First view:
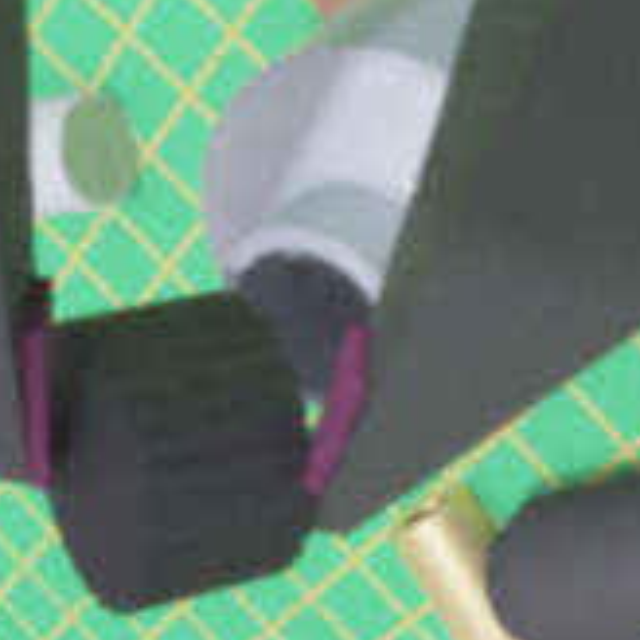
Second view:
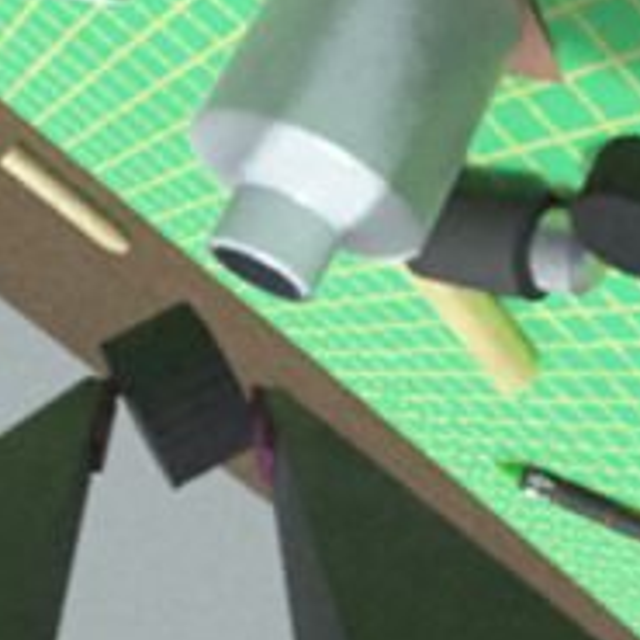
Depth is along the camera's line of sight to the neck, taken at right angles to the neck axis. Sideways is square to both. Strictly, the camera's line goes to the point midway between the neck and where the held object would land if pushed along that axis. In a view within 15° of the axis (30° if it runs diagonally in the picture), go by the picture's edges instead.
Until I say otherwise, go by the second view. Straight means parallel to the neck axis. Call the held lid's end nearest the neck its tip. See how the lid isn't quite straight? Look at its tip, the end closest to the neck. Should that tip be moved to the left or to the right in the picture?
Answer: Left

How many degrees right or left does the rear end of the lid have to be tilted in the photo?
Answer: 33° right.

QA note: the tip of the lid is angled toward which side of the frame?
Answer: Right

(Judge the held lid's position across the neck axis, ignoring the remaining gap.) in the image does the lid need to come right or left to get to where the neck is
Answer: left

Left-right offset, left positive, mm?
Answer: -2.6 mm

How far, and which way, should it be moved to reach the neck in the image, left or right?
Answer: 2.6 mm left
